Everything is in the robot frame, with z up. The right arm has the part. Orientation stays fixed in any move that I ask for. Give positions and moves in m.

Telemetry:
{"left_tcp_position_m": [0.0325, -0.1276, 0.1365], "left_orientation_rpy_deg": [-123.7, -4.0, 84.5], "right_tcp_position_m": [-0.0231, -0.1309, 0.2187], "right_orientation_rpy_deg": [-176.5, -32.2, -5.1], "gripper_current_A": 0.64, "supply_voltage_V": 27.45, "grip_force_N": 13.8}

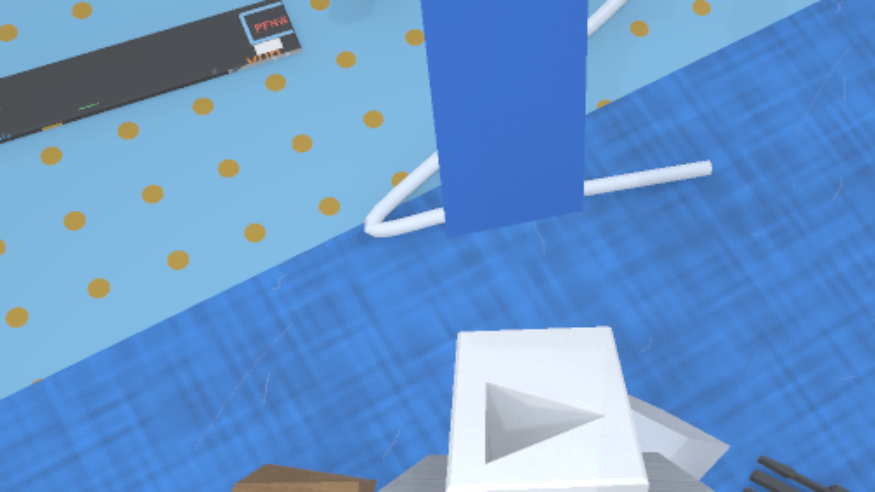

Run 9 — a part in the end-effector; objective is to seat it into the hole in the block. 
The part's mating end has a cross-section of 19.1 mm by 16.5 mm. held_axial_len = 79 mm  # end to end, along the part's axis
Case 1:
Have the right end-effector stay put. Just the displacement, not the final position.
[0.0000, 0.0000, 0.0000]
